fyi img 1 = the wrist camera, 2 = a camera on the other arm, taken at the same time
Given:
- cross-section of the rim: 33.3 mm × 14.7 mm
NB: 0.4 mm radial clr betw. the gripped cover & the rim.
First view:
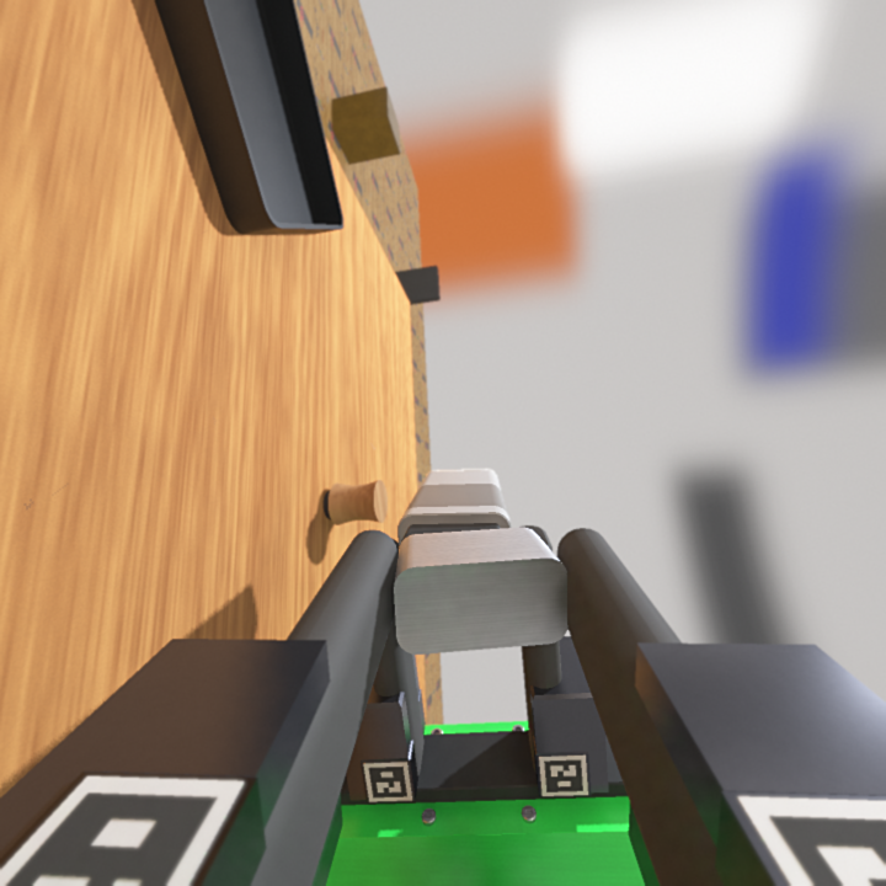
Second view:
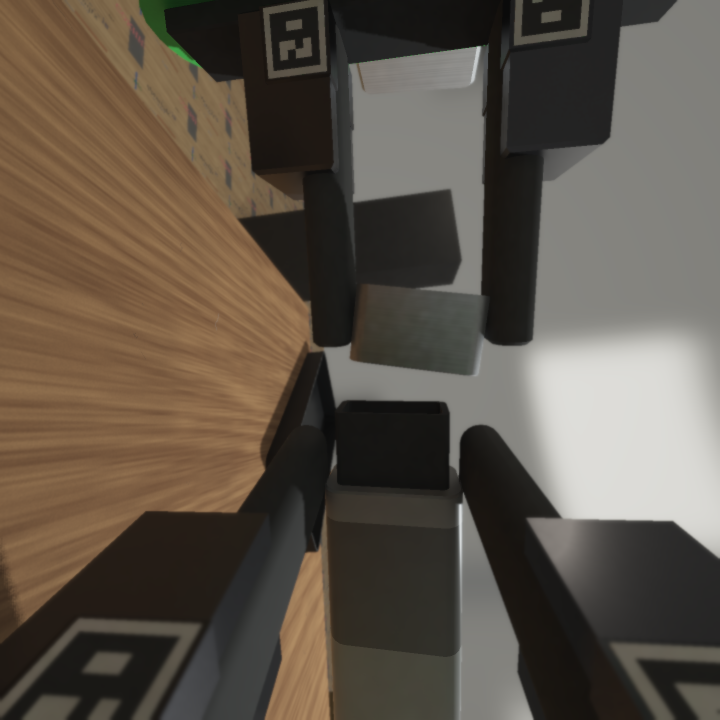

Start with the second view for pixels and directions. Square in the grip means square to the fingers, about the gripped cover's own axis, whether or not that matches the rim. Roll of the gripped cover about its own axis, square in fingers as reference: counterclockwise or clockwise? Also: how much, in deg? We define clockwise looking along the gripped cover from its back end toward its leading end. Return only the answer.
Counterclockwise, 1°
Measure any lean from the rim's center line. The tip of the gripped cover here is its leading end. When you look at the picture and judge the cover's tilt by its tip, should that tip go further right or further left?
The tip should go further right.
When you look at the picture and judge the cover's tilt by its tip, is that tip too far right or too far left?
The tip is too far left.
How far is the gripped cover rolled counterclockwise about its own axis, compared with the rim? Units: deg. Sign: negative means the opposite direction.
0
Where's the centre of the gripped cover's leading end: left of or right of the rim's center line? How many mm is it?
Right, 6.4 mm
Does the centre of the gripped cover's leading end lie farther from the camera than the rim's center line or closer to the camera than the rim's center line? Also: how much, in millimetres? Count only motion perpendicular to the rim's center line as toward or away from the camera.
Farther, 5.9 mm
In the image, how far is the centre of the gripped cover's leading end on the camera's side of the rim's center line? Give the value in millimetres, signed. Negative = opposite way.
-5.9
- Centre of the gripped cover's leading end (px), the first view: (470, 565)
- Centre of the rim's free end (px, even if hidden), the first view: (451, 569)
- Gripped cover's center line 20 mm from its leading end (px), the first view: (481, 600)
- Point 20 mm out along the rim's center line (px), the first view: (447, 601)
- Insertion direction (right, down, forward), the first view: [0.06, -0.09, 0.99]
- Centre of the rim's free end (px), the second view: (392, 406)
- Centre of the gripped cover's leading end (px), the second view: (412, 364)
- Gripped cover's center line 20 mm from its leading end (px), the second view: (420, 300)
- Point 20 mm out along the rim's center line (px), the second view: (391, 341)
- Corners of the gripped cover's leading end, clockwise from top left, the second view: (346, 360), (357, 353), (469, 366), (481, 377)
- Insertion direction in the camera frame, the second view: [0.02, 0.99, 0.12]
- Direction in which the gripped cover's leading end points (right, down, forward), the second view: [-0.10, 0.99, 0.13]
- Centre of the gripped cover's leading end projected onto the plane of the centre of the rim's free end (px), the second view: (412, 401)
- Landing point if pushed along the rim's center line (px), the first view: (470, 549)
